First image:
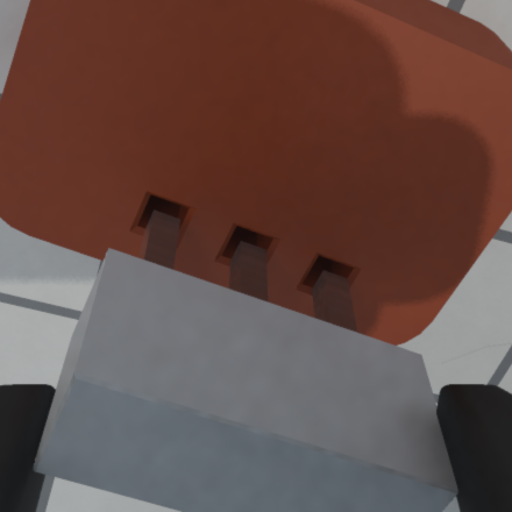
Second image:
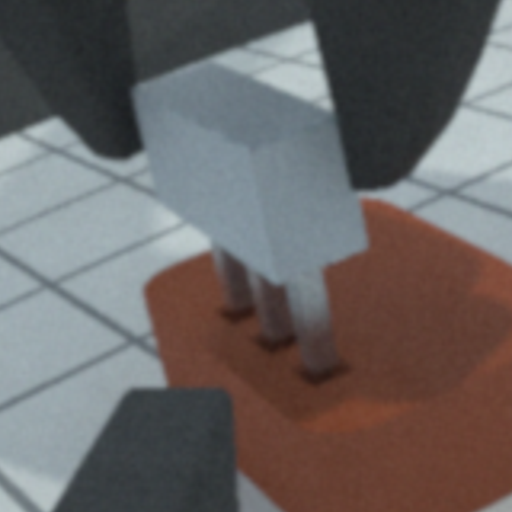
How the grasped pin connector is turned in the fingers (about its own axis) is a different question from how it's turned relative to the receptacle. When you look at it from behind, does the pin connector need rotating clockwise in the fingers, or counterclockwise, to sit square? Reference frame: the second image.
counterclockwise

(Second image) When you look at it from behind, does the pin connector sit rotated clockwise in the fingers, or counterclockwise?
clockwise
